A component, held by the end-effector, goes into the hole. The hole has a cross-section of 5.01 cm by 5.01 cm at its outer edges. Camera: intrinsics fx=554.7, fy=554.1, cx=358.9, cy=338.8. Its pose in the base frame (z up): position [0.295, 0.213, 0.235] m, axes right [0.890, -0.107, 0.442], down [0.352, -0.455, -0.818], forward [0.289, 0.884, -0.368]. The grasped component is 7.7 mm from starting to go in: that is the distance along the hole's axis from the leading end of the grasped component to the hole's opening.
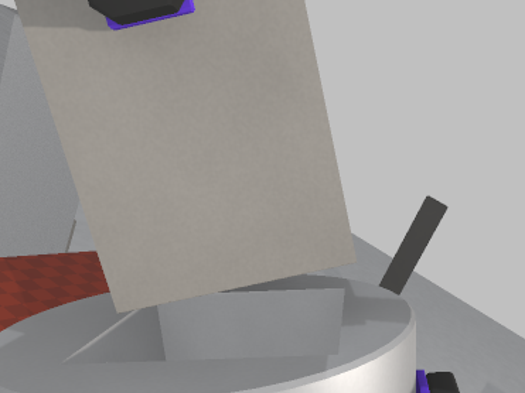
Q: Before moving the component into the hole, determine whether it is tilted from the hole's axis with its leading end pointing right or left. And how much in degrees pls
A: 8.2 deg right
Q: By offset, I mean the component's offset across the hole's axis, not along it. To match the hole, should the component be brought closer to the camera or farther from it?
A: Closer
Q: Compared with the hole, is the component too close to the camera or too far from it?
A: Too far
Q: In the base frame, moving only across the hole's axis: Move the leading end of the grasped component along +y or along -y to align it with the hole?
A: -y
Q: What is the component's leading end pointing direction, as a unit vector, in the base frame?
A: [0.58, -0.21, -0.78]
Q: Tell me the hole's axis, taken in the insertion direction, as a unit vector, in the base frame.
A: [0.46, -0.15, -0.88]
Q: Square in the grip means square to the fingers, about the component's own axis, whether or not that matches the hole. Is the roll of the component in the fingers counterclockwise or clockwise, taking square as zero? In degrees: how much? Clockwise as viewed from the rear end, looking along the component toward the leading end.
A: 6.0 deg counterclockwise
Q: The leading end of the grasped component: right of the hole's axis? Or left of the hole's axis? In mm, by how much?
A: 5.8 mm right
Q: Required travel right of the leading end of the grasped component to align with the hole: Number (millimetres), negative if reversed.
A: -5.8
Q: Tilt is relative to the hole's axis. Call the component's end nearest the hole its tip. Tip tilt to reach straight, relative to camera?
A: 4.8° away from the camera.
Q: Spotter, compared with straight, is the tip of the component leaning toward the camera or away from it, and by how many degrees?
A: Toward the camera, 4.8°
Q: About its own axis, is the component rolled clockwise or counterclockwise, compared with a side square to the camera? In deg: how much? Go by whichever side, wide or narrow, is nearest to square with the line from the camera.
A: 7.0 deg clockwise
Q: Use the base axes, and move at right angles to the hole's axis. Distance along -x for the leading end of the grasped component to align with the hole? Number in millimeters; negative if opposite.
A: +4.6
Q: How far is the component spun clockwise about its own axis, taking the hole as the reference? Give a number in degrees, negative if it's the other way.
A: -6.0
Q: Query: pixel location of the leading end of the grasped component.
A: (249, 271)
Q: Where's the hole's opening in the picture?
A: (228, 319)
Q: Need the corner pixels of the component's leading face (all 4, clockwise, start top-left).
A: (117, 313), (172, 277), (341, 241), (357, 262)
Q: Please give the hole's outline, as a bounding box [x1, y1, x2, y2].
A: [58, 287, 344, 364]
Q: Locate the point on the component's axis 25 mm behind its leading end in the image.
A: (222, 164)
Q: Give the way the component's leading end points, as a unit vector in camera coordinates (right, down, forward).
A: [0.20, 0.94, 0.27]
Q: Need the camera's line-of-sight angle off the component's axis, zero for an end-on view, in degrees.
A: 83.4
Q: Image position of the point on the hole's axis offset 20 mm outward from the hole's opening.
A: (218, 227)
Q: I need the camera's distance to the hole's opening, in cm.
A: 12.6 cm
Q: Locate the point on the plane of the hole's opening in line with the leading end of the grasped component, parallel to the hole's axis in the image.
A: (252, 302)
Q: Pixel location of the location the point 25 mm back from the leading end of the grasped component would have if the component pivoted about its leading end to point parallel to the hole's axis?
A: (238, 162)
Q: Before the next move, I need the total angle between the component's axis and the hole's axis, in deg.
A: 9.5
